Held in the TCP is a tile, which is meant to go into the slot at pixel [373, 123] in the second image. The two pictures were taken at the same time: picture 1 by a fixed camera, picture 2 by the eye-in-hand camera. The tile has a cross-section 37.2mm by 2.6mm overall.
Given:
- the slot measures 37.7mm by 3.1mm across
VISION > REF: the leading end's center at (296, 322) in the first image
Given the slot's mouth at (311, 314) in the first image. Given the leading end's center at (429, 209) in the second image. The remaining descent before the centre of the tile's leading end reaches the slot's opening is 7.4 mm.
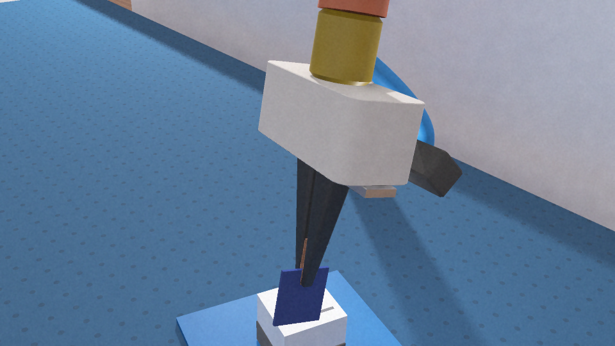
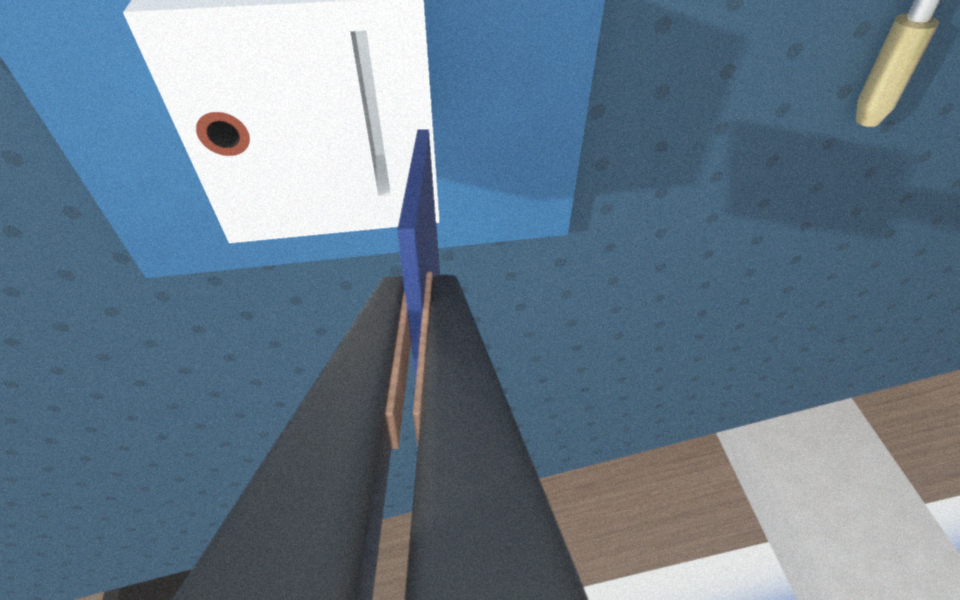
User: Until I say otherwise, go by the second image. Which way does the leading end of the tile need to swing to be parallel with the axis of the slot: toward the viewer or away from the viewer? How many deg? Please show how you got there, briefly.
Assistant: If it were straight, the tile would be seen about 38° from end-on
It's seen about 27° from end-on
Its back end leans 38 - 27 = 11° toward the viewer, so its leading end points away from the viewer
Final answer: toward, 11 deg
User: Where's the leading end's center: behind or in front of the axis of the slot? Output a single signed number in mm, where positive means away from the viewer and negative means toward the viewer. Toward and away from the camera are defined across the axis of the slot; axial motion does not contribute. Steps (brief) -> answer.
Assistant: The second image: leading end at (429, 209), slot at (373, 123)
The first image: leading end at (296, 322), slot at (311, 314)
Let g be the gap along the axis, d the offset away from the second image's camera, and s the offset to the right in the second image
s ≈ 10.3 mm
In the second image it looks 18.6 mm out along the axis: 0.5 g + 0.86 d - 0.07 s = 18.6
In the first image it looks -6.4 mm out along the axis: 0.74 g - 0.32 d - 0.59 s = -6.4
Solving: g = 7.4 mm, d = 18.2 mm
Final answer: 18.2
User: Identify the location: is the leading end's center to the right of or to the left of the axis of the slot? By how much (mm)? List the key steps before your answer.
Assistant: Leading end at (429, 209), slot at (373, 123)
Gap along the axis ≈ 7.4 mm
Pushed straight in, it lands at (426, 189)
Its miss has a component of 46.1 px to the right
Scale that way ≈ 4.48 px/mm
Offset = 46.1 / 4.48 = 10.3 mm
Final answer: right, 10.3 mm
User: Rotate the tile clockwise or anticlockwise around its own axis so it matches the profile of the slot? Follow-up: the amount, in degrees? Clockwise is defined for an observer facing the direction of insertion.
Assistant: 0 deg
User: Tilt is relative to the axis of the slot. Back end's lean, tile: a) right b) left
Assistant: b
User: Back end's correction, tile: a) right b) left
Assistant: a
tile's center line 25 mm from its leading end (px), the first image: (301, 291)
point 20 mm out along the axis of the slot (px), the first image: (312, 293)
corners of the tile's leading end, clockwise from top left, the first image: (272, 324), (317, 318), (319, 320), (273, 326)
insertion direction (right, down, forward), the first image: [-0.04, 0.87, 0.48]
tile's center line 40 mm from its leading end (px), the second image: (418, 315)
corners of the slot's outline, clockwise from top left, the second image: (349, 30), (366, 29), (391, 195), (378, 196)
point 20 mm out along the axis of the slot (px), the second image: (376, 179)
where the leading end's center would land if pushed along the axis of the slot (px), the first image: (295, 330)
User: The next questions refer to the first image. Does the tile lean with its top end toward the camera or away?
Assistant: away
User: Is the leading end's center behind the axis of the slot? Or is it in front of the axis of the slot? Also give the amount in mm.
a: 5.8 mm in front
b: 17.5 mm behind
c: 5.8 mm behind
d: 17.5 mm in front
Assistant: d
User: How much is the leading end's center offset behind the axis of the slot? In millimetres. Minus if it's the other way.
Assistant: -17.5
